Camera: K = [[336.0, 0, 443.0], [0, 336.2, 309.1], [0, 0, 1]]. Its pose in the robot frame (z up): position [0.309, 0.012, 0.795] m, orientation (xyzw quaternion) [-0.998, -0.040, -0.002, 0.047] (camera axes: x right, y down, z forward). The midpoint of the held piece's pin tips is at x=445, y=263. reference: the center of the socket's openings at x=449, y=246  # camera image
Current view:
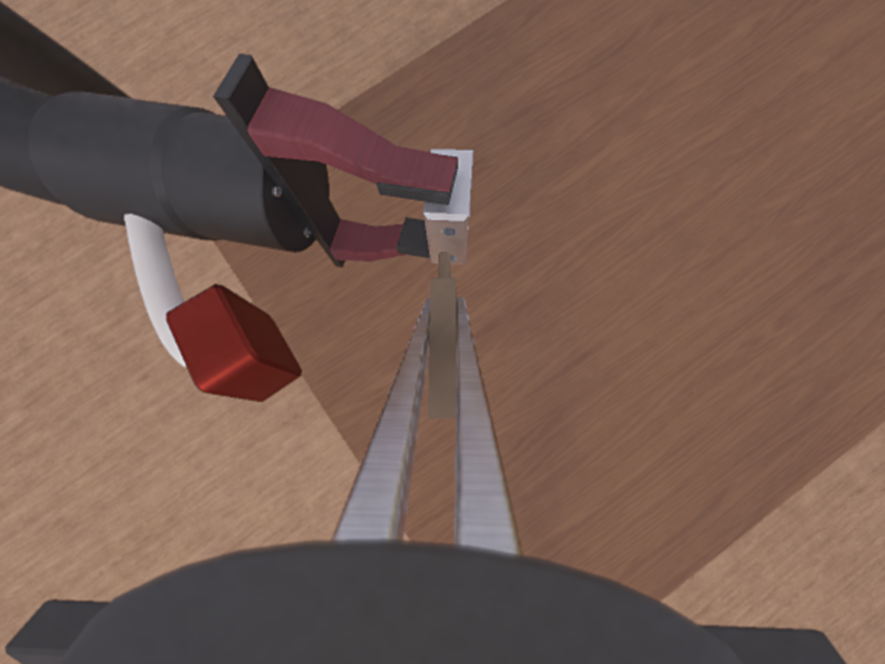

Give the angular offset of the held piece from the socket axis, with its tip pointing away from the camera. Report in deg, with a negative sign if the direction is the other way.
-6

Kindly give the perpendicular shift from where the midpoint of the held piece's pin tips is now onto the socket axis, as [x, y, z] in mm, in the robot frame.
[1.4, 1.0, 3.7]

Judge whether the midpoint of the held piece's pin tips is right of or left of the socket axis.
Left

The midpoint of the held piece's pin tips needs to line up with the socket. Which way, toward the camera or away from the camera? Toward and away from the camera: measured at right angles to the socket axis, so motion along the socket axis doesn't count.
Toward

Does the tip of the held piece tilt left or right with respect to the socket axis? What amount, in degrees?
4° left

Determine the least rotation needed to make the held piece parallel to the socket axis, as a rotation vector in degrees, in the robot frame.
[-6, -1, -4]

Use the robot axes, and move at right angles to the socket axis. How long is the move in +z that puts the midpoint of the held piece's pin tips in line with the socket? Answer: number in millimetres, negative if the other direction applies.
3.7

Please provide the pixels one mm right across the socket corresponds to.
2.1

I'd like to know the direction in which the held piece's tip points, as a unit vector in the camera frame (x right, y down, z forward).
[0.01, -0.97, 0.24]

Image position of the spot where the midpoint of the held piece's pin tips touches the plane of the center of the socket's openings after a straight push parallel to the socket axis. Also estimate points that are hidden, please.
x=446, y=249
